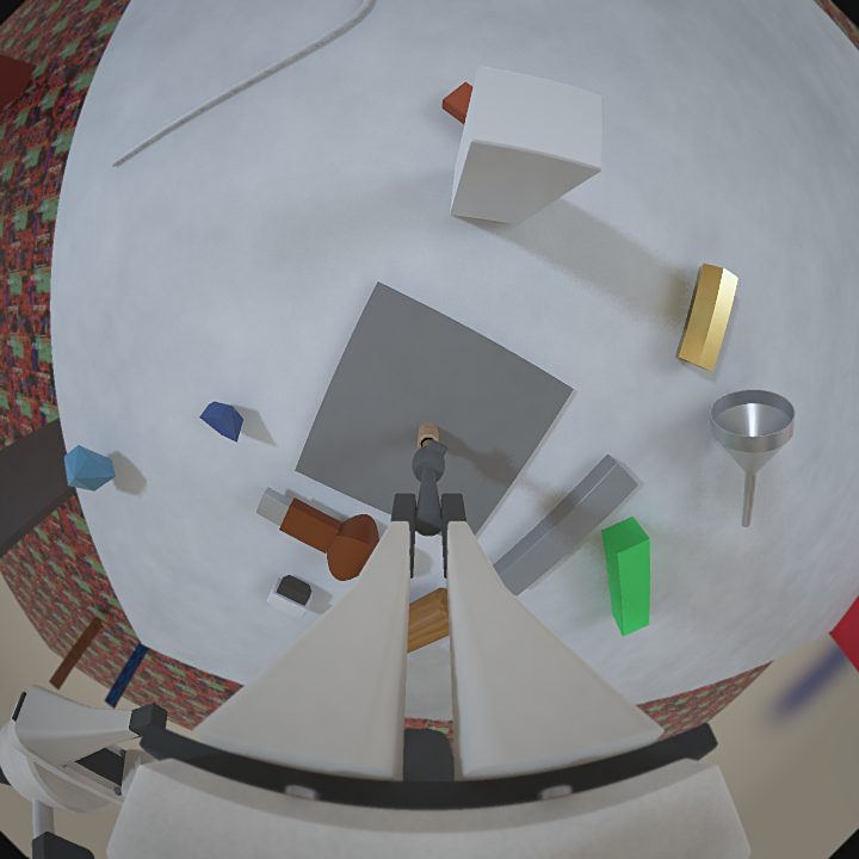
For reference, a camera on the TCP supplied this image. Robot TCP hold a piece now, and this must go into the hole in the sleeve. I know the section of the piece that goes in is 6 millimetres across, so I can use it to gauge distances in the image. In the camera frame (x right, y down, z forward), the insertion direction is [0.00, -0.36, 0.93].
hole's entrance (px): [428, 444]
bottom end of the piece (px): [428, 445]
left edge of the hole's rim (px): [421, 444]
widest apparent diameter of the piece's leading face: 13 px
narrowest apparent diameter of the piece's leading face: 12 px
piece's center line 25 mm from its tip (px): [428, 470]
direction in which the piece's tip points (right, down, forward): [0.00, -0.36, 0.93]
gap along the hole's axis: 0.13 cm
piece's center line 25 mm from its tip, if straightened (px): [428, 470]
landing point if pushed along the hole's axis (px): [428, 444]
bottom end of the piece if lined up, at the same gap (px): [428, 445]

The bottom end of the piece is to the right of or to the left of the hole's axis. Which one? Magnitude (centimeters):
0.01 cm right
